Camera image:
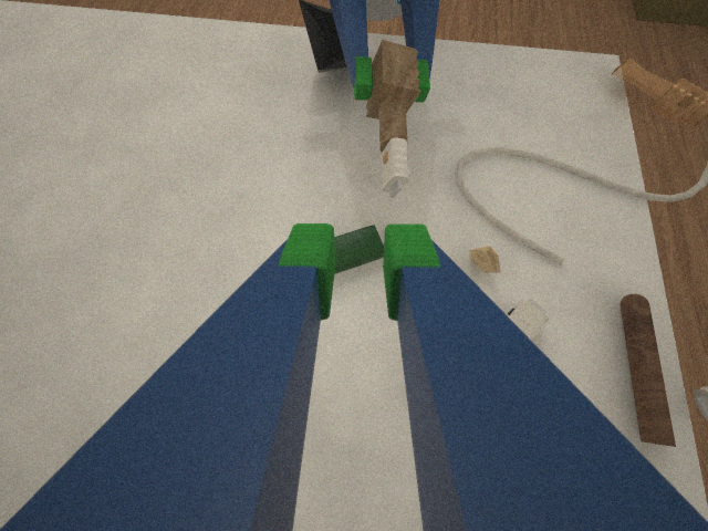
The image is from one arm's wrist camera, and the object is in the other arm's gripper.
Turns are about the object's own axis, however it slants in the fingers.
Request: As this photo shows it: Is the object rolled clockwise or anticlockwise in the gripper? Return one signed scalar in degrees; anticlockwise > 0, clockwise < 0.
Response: -11.4
